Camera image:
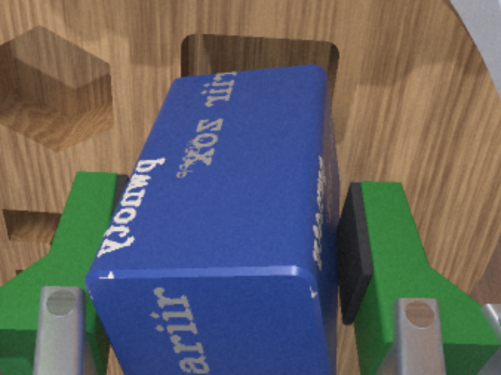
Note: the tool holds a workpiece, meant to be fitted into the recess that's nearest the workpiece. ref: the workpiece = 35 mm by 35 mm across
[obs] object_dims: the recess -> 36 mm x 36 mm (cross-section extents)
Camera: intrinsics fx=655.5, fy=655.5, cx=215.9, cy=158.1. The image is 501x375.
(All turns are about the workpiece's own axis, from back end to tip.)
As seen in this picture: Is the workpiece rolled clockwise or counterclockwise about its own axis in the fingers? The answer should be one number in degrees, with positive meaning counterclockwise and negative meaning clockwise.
13
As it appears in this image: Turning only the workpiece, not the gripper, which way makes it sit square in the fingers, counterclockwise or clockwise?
clockwise
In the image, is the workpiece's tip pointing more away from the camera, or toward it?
away
